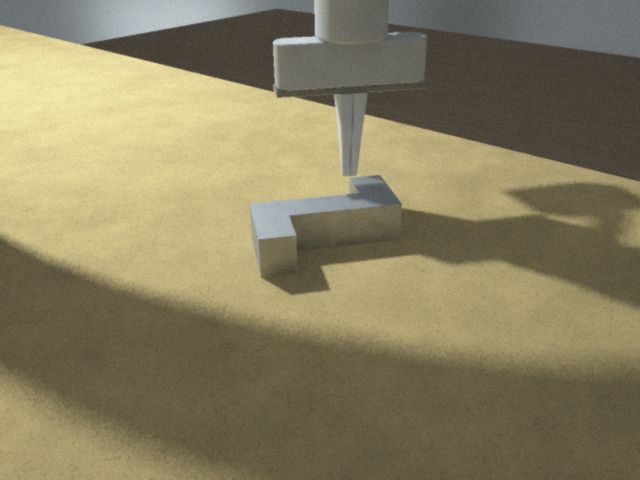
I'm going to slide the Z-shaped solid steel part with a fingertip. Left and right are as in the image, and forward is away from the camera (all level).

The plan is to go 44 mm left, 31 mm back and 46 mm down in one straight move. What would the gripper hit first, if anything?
The table
